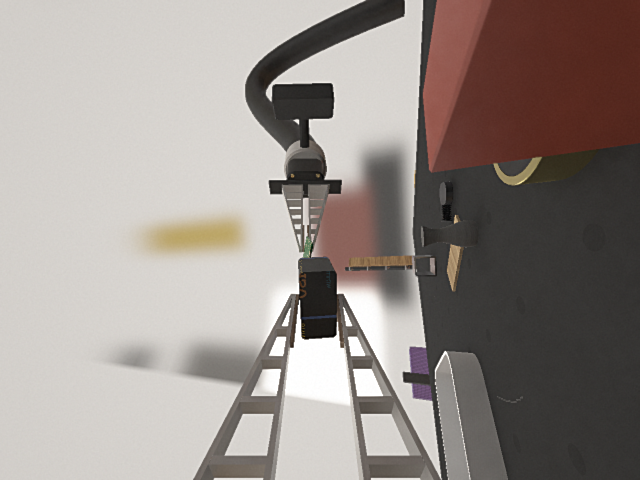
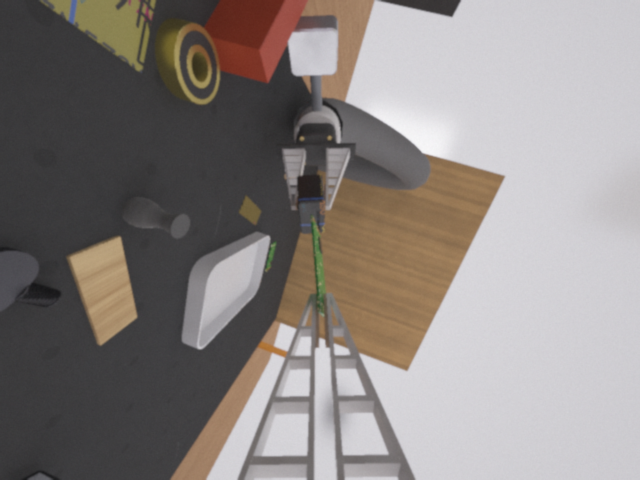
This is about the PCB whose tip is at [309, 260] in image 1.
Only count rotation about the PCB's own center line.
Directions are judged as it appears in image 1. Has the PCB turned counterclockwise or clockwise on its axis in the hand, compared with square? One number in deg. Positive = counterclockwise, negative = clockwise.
-11
